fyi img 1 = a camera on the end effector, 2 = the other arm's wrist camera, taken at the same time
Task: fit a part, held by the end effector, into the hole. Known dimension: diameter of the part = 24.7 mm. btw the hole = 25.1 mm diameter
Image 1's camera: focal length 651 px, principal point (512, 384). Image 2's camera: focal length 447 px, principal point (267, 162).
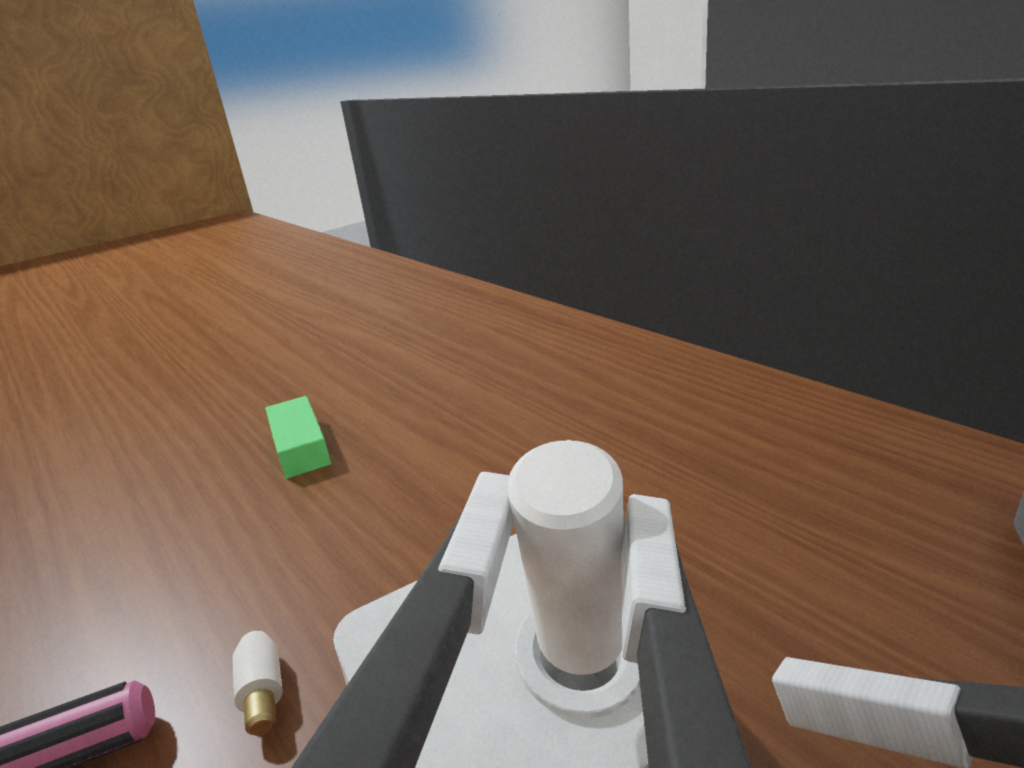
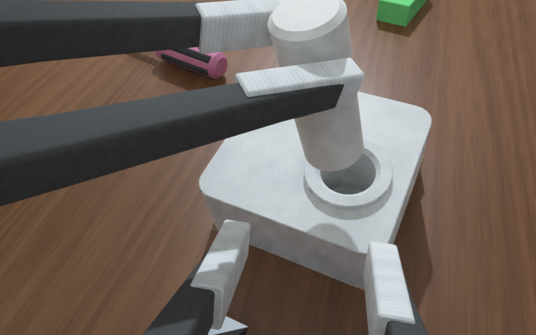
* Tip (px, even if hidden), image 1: (581, 634)
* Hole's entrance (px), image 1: (580, 647)
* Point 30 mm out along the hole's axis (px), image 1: (584, 585)
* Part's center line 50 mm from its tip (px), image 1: (569, 525)
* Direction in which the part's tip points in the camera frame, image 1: [0.12, 0.75, 0.65]
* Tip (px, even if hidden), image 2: (334, 150)
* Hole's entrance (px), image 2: (347, 168)
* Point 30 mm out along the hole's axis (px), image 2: (350, 124)
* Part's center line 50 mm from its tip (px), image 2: (314, 55)
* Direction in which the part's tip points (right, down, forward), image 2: [0.24, 0.61, 0.75]
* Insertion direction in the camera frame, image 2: [0.11, 0.60, 0.79]
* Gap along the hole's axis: 0.018 m
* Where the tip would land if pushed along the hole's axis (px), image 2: (333, 175)
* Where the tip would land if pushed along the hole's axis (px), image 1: (578, 669)
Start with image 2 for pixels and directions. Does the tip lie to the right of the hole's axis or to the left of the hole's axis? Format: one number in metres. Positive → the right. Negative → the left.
-0.006
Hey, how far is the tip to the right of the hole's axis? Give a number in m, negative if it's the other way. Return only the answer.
-0.006
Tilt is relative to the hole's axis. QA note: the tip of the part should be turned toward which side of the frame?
Left
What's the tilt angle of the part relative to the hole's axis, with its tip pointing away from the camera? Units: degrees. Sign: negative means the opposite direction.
-1
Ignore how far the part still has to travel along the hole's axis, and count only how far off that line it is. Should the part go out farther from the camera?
Yes
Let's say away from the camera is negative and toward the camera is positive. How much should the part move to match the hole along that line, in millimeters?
-4 mm
